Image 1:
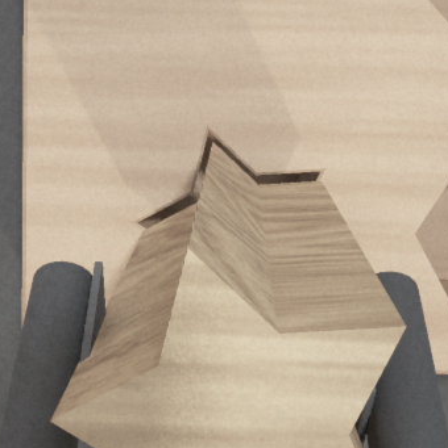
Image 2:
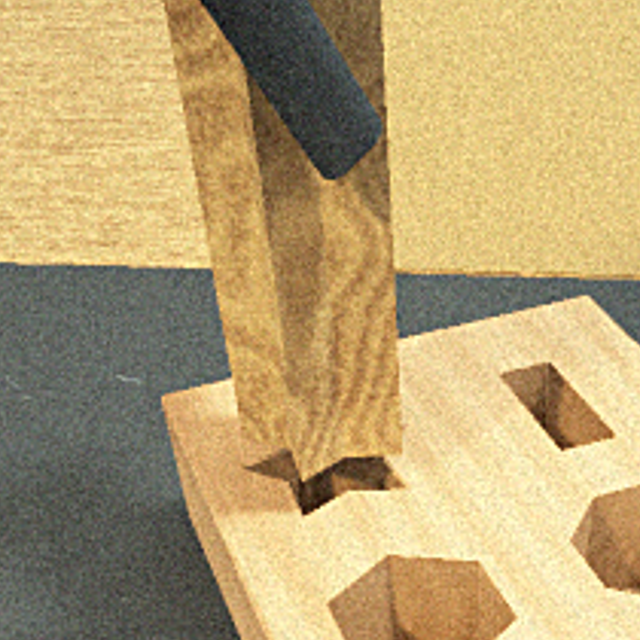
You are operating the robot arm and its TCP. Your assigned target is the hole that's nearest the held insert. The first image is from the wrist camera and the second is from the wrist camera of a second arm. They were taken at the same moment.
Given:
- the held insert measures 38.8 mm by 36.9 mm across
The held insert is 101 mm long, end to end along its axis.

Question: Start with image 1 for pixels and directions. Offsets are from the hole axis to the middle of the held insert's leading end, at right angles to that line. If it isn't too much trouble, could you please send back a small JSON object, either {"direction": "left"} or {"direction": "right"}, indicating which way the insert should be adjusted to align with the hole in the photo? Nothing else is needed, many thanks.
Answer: {"direction": "left"}

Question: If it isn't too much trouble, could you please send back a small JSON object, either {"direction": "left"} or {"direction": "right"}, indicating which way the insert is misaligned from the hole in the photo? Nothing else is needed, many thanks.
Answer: {"direction": "right"}

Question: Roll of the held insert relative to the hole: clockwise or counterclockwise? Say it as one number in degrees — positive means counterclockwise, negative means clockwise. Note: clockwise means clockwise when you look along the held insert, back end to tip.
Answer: 0

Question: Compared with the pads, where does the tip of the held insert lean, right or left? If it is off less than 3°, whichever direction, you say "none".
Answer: none
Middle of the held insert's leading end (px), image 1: (240, 234)
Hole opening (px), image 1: (236, 227)
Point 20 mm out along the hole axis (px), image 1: (236, 246)
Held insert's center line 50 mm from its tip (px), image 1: (240, 298)
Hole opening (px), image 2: (332, 460)
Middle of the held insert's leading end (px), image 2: (330, 431)
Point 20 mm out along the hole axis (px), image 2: (323, 380)
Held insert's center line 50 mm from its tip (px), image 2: (304, 193)
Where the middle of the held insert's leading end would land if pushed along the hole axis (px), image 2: (333, 462)
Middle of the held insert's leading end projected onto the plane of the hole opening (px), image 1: (239, 226)
